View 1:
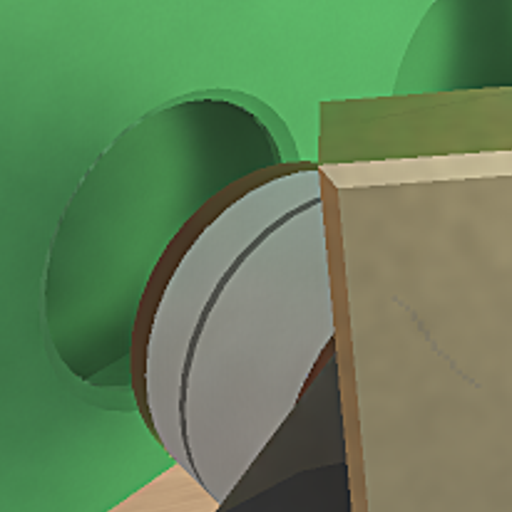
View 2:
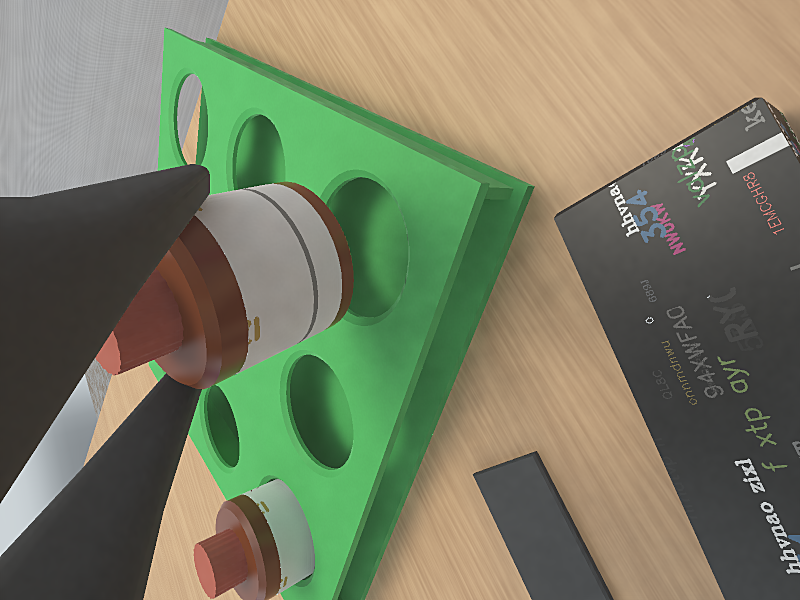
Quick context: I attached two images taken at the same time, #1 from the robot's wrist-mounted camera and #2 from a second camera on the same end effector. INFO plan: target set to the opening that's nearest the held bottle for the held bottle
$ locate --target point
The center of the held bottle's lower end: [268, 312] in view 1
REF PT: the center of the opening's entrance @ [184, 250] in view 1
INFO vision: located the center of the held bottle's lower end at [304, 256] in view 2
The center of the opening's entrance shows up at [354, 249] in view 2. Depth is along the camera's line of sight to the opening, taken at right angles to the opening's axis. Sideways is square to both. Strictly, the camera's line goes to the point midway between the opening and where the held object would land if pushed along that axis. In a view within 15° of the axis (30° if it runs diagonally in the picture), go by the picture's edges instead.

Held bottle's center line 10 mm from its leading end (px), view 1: [315, 344]
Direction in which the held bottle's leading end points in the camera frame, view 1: [-0.57, -0.16, 0.80]
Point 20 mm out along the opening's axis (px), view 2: [295, 253]
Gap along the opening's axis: 18 mm
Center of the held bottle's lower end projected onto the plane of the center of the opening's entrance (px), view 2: [358, 252]
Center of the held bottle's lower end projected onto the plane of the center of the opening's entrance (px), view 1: [173, 256]

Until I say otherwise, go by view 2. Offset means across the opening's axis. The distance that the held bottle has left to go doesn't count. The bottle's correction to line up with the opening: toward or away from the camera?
Away

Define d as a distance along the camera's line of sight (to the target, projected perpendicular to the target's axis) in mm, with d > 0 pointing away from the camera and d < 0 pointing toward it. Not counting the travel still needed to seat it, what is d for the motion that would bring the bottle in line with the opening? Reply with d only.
2

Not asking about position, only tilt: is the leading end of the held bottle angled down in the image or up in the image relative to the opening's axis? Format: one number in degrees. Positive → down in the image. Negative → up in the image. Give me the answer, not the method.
-11

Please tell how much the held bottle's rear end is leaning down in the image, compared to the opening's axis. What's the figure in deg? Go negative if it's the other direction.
11

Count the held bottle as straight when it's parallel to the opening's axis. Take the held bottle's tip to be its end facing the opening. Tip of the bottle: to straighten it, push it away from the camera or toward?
Toward

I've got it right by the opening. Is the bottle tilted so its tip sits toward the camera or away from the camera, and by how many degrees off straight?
Tip away from the camera, 5°

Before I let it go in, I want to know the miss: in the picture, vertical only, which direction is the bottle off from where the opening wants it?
Down

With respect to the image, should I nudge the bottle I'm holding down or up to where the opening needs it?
up
